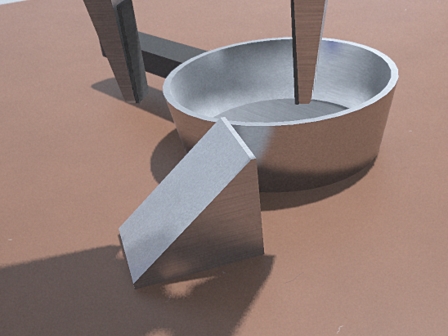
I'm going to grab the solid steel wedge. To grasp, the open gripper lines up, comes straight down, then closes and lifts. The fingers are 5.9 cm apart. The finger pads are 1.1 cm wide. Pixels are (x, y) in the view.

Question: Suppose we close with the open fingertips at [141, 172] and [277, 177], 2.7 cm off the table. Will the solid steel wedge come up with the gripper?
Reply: No
